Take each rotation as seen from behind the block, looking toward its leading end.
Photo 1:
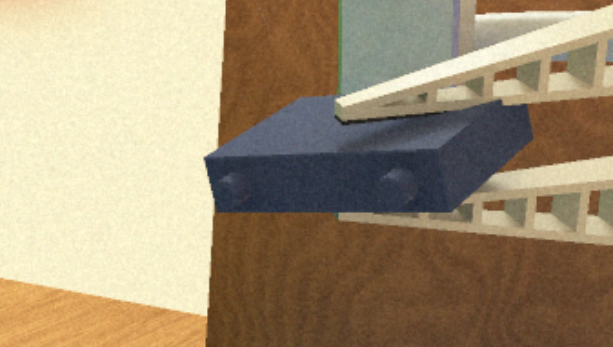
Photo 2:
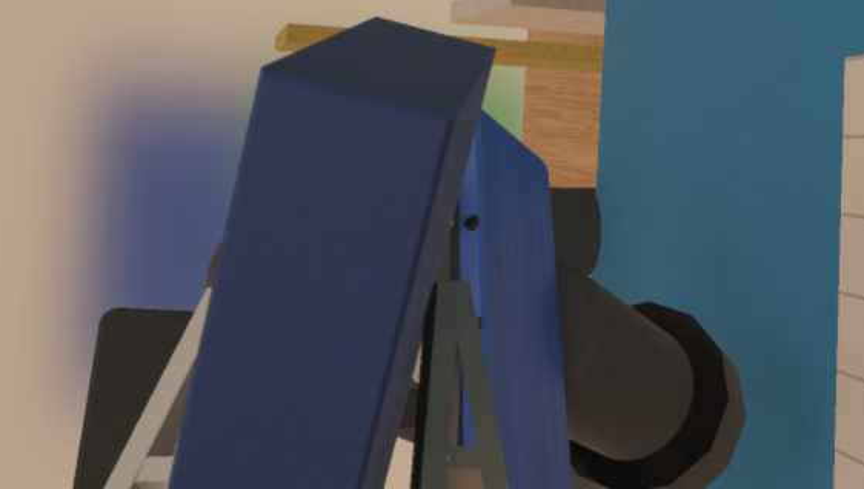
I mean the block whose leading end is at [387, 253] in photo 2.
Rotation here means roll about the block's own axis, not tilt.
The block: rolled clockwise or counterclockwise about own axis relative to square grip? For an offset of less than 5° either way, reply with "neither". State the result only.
clockwise

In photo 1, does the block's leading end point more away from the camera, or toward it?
toward
